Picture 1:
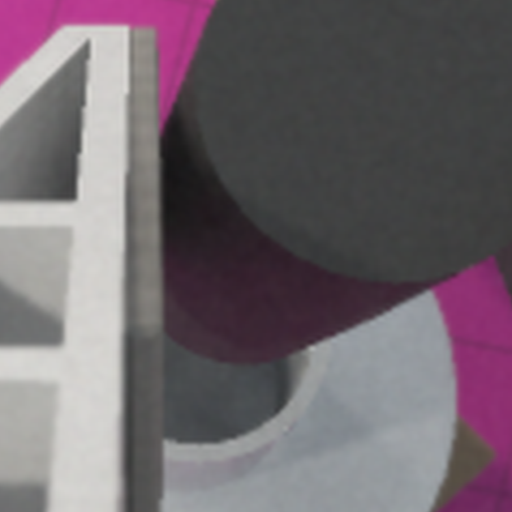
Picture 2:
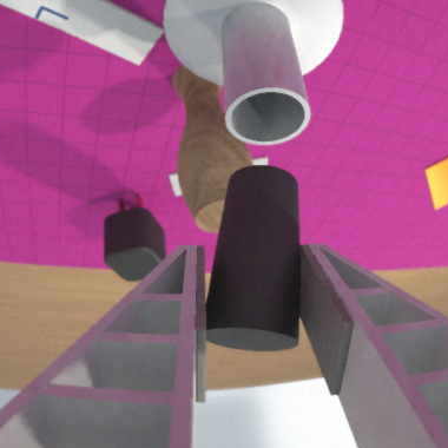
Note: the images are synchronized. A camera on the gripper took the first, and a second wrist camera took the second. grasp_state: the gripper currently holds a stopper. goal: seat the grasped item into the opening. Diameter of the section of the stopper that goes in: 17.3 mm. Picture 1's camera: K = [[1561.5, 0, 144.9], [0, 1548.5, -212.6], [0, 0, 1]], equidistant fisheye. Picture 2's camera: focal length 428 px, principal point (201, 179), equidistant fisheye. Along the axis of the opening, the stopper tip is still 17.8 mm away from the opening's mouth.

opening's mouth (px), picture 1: (197, 331)
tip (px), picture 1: (242, 252)
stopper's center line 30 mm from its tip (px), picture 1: (361, 121)
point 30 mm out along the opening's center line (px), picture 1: (213, 247)
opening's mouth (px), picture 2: (268, 118)
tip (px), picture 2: (263, 185)
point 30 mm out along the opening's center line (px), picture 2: (281, 229)
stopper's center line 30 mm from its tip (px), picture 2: (251, 317)
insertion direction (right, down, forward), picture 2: [0.00, -0.83, 0.55]
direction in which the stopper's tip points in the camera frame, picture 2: [0.14, -0.82, 0.55]
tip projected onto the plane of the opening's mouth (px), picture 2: (257, 124)
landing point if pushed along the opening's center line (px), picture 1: (228, 301)
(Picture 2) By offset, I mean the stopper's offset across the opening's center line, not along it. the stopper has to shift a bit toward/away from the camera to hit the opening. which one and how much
toward, 1.9 mm
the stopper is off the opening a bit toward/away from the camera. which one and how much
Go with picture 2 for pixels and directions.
away, 1.9 mm
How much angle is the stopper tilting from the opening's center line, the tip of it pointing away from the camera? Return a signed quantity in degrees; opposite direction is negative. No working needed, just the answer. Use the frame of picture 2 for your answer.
1.7
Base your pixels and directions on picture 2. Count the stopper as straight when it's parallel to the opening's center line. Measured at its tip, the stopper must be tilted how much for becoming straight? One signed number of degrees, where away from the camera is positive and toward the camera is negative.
-1.7°
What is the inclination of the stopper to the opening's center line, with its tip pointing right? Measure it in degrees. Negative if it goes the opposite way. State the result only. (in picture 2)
7.8
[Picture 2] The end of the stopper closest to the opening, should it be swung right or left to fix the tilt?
It should be swung left.
